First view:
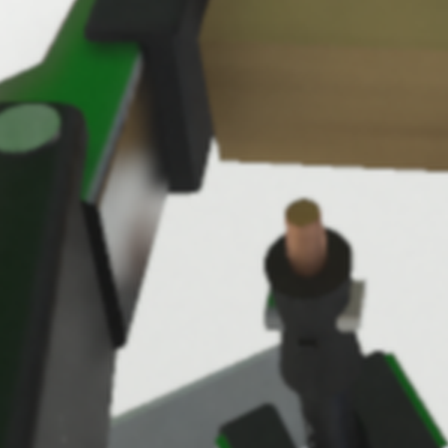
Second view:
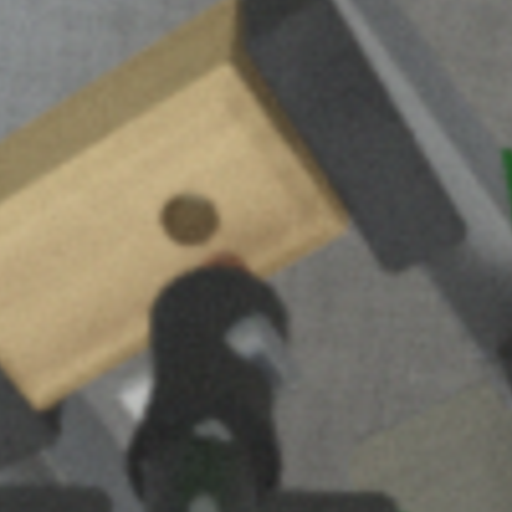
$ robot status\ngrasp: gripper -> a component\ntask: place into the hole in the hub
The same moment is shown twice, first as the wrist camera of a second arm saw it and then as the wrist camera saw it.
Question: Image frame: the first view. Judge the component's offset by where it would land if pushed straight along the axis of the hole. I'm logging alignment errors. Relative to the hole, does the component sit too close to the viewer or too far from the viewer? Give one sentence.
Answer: It sits too far from the viewer.
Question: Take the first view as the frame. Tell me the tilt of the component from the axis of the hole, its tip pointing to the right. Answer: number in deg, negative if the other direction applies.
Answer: 0
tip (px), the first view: (302, 211)
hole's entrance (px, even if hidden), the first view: (333, 115)
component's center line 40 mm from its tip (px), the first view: (331, 438)
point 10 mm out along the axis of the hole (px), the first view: (341, 188)
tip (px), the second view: (224, 276)
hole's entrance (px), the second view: (189, 219)
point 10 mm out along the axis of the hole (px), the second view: (181, 282)
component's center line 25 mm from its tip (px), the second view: (203, 470)
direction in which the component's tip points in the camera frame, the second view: [0.02, -0.57, 0.82]
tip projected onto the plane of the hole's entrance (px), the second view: (234, 187)
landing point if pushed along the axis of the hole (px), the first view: (289, 110)
